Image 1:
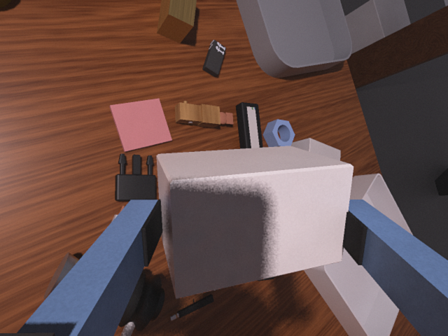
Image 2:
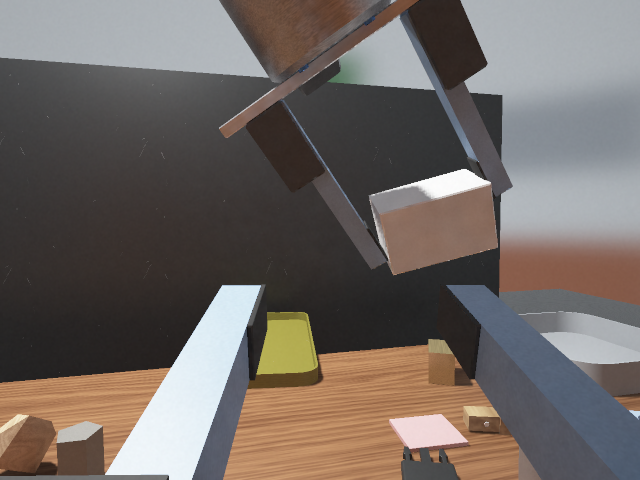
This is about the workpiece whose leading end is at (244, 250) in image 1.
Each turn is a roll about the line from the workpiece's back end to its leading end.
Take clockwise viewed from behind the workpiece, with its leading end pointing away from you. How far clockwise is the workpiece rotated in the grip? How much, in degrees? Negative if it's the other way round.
-17.7
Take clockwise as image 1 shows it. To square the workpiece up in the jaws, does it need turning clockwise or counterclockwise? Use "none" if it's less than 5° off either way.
clockwise
